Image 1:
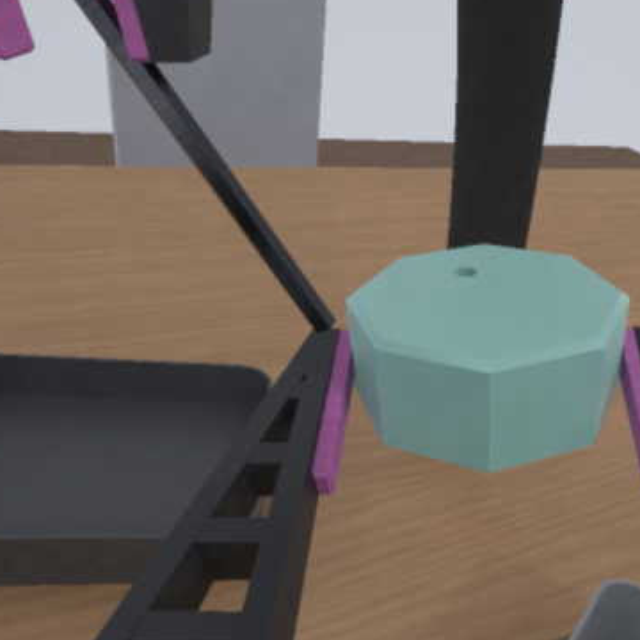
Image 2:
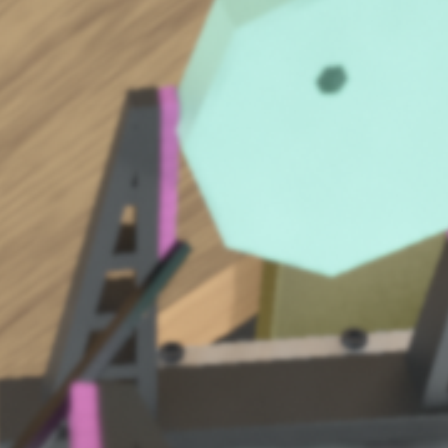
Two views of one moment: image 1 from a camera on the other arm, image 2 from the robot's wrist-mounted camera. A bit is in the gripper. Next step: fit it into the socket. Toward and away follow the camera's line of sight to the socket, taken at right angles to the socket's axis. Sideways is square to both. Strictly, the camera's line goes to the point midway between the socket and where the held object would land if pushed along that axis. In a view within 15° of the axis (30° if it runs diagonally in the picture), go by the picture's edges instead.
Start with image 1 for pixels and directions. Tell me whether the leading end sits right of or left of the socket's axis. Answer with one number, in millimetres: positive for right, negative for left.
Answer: -19.4

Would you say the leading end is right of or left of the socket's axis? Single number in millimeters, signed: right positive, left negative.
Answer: -19.4

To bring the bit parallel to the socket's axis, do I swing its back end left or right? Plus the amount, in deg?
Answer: 27° right

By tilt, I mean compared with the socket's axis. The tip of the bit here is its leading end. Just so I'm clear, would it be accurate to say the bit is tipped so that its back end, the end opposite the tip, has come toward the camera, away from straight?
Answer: No

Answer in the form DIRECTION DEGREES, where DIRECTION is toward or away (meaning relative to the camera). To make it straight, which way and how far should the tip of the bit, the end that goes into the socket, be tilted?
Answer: away 2

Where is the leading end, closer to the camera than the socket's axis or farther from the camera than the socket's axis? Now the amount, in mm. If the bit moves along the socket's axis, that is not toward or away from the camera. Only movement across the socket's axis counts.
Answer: 18.0 mm closer

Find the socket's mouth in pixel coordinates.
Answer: [465, 272]

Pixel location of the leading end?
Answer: [326, 327]

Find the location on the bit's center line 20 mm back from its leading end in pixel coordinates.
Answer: [227, 188]

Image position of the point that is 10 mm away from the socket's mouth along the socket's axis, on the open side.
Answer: [465, 207]

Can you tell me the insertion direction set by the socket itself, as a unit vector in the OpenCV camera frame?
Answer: [0.02, 0.86, 0.51]

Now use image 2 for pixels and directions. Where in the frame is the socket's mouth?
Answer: [331, 80]

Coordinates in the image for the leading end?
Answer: [182, 248]

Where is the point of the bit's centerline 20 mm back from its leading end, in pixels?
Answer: [121, 326]

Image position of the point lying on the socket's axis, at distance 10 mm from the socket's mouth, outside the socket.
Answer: [353, 110]

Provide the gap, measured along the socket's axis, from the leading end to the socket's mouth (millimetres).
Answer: 1.3

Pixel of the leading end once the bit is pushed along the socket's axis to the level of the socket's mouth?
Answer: [181, 243]

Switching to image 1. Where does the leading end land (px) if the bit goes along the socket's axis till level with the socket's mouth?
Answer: [327, 335]
